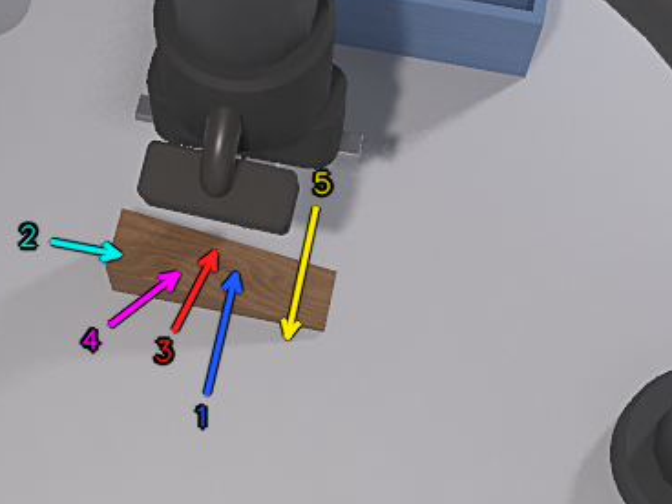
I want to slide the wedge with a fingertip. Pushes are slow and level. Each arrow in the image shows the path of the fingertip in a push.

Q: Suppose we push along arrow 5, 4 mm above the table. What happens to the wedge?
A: It slides, and turns clockwise by about 35° (seen from above).
